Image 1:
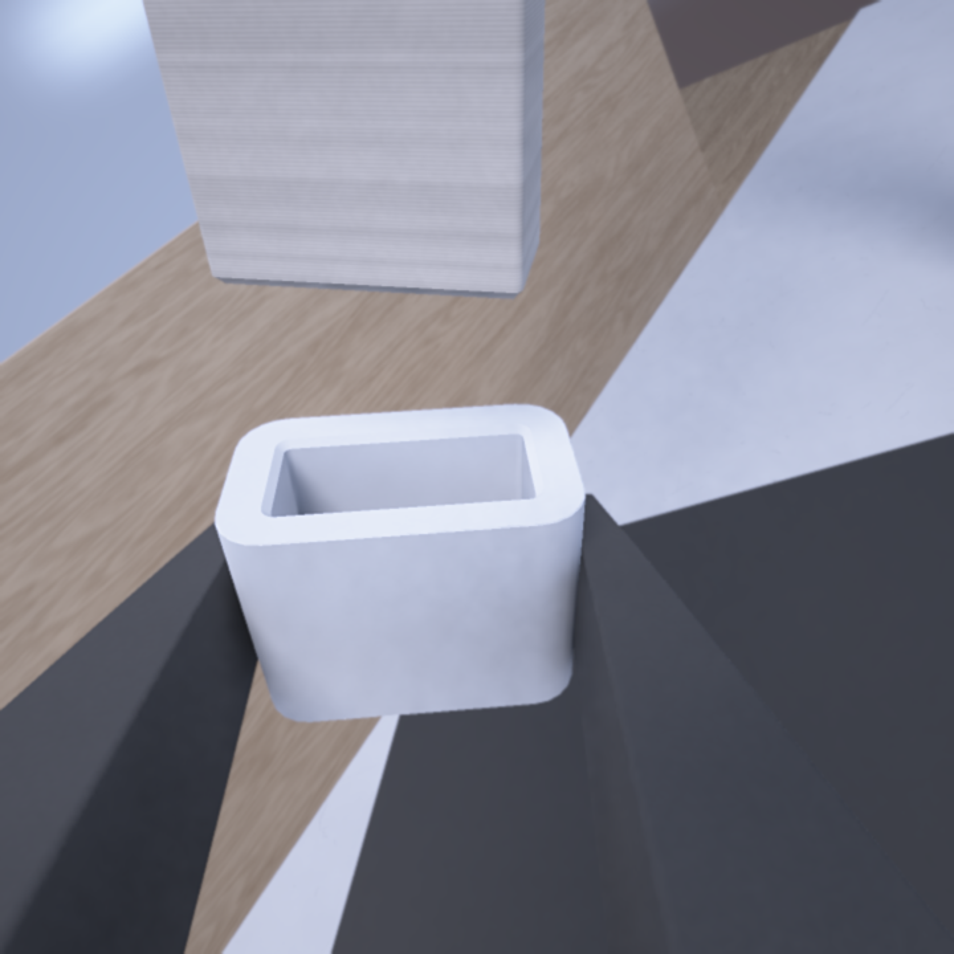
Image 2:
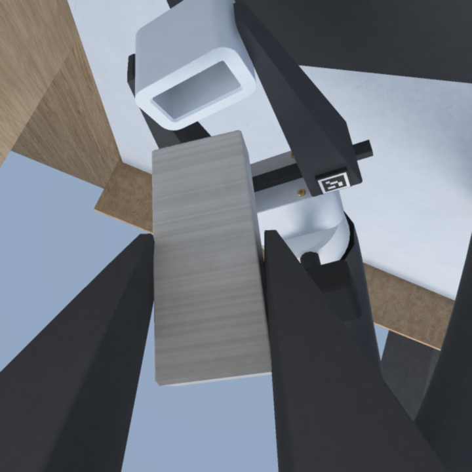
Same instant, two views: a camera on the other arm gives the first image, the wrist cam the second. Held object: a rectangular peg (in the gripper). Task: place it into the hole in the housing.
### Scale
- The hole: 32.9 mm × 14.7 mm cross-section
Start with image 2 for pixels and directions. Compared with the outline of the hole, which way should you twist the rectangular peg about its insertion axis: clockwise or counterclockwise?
Twist it counterclockwise.
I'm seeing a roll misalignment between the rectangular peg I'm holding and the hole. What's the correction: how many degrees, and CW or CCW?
15.2° CCW
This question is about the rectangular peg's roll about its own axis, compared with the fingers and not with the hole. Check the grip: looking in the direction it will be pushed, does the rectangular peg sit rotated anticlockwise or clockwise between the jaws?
It sits rotated anticlockwise between the jaws.
